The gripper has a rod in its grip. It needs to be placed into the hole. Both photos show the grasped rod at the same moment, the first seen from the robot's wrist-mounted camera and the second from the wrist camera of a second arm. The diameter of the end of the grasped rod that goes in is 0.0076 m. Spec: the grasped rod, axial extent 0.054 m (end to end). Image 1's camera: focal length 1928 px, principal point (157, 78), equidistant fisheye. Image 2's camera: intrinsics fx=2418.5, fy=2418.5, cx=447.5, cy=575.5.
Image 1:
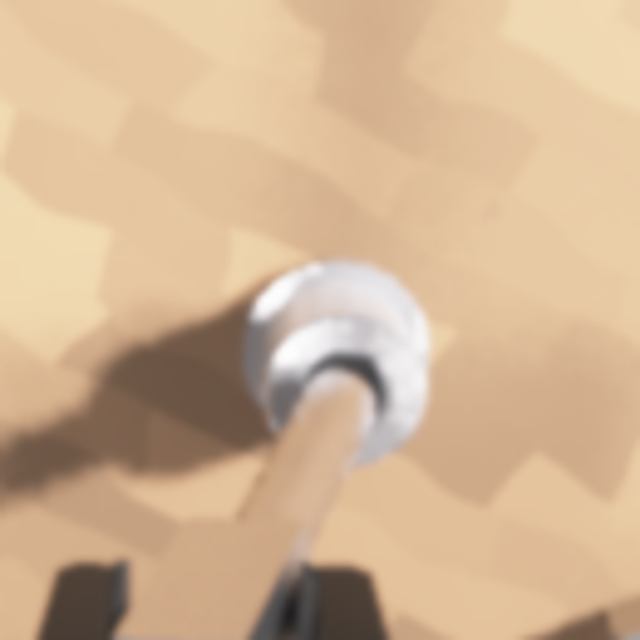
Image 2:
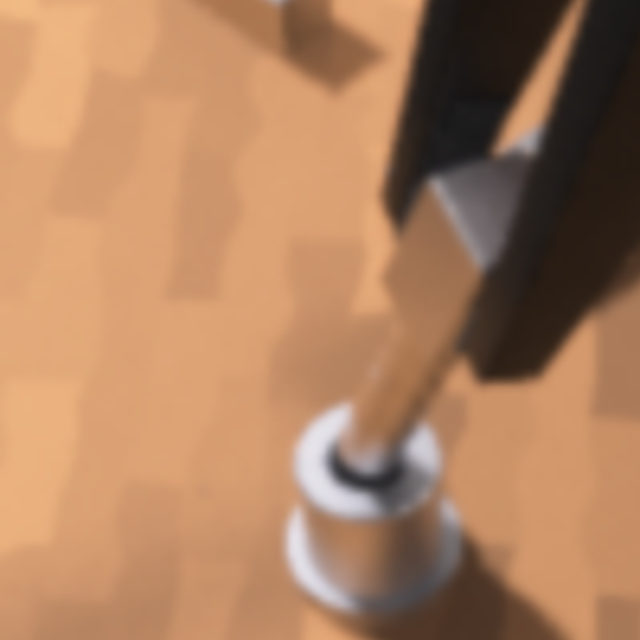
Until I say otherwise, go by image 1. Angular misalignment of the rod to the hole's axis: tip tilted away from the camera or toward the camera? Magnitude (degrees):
8 deg toward
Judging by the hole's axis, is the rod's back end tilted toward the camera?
No
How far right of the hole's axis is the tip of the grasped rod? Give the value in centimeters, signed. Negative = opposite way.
-0.07
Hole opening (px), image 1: (345, 393)
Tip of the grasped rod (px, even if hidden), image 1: (340, 402)
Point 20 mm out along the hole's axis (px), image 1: (358, 450)
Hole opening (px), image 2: (367, 458)
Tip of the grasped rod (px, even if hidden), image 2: (369, 446)
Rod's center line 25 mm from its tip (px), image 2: (425, 346)
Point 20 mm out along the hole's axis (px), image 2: (358, 349)
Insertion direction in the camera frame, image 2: [0.02, 0.55, 0.84]
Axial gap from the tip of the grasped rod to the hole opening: 0.32 cm
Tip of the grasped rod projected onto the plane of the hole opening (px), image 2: (370, 463)
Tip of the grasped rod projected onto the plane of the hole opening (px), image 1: (338, 393)
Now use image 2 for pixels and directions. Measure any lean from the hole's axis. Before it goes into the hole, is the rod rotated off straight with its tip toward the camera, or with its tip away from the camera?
It's rotated with its tip away from the camera.
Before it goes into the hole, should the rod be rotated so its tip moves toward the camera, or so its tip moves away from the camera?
It should be rotated so its tip moves toward the camera.
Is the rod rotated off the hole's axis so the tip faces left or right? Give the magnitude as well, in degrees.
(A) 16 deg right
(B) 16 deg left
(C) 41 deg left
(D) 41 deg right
B
